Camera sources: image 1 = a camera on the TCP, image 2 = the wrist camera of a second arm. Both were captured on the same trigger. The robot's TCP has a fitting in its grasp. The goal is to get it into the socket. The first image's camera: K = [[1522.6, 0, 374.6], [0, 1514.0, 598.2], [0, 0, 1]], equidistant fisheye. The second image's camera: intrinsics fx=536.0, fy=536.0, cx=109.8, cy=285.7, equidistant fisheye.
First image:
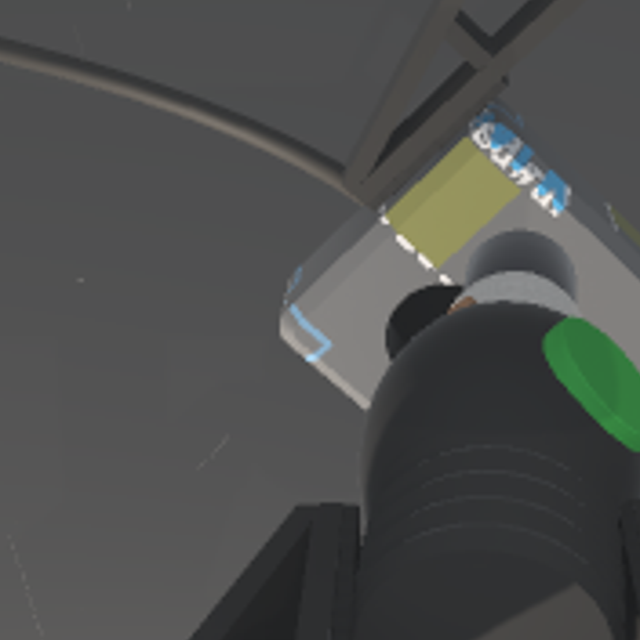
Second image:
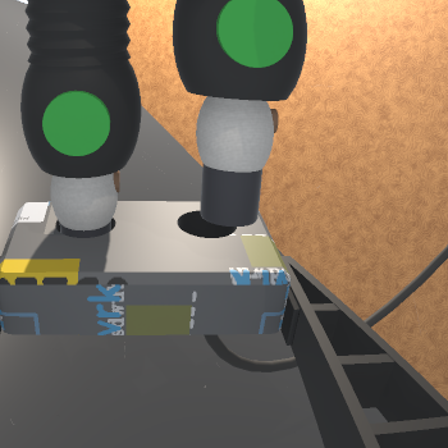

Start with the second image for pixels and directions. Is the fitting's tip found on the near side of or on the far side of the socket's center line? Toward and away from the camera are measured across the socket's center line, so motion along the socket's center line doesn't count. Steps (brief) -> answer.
The second image: leading end at (228, 217), socket at (207, 223)
The first image: leading end at (521, 277), socket at (445, 338)
Let g be the gap along the axis, d the offset away from the second image's camera, and s the offset to the right in the second image
s ≈ 5.0 mm
In the second image it looks 1.9 mm out along the axis: 0.89 g + 0.45 d - 0.01 s = 1.9
In the first image it looks 9.2 mm across the axis (right is positive): -0.84 d - 0.54 s = 9.2
Solving: g = 9.4 mm, d = -14.2 mm
Final answer: Near side

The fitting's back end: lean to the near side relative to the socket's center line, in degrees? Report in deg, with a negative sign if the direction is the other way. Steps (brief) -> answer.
Leading end at (228, 217)
30 mm back along its center line: (237, 82)
If it were straight, that would be at (240, 85)
The difference has a component of 3.7 px to the far side
At about 0.99 px/mm, that's 3.7 / 0.99 = 3.7 mm
Its back end leans asin(3.7 / 30) = 7° that way, so its leading end points to the near side
Final answer: -7

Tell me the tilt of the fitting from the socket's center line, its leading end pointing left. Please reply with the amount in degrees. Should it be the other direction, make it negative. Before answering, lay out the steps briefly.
Leading end at (228, 217)
30 mm back along its center line: (237, 82)
If it were straight, that would be at (240, 85)
The difference has a component of 2.1 px left
At about 4.87 px/mm, that's 2.1 / 4.87 = 0.4 mm
Its back end leans asin(0.4 / 30) = 1° that way, so its leading end points right
Final answer: -1
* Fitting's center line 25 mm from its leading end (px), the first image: (511, 380)
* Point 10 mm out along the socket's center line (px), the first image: (446, 371)
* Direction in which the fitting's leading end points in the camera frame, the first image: [0.12, -0.61, 0.78]
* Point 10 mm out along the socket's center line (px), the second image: (209, 187)
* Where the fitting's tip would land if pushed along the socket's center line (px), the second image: (224, 253)
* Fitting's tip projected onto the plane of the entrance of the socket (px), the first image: (516, 250)
